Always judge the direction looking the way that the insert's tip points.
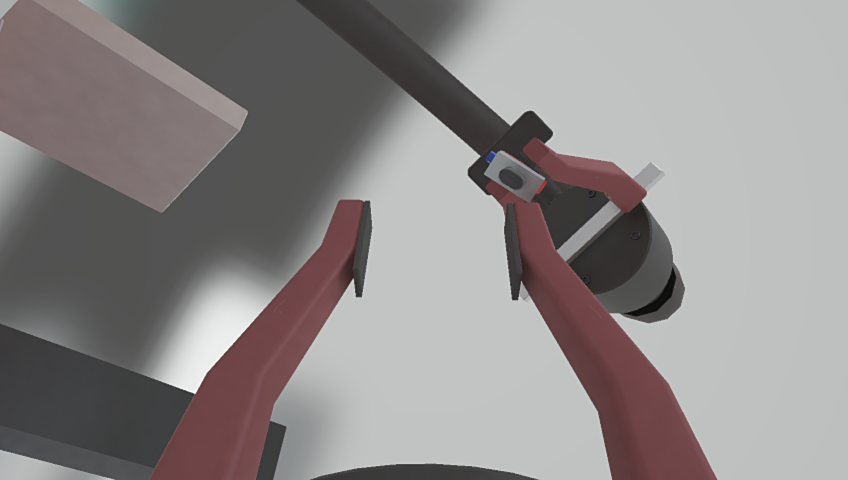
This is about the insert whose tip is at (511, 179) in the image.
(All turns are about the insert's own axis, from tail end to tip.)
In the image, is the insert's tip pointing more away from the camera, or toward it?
toward
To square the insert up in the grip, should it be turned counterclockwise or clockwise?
counterclockwise
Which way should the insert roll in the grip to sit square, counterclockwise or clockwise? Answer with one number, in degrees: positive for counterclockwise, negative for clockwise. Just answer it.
12
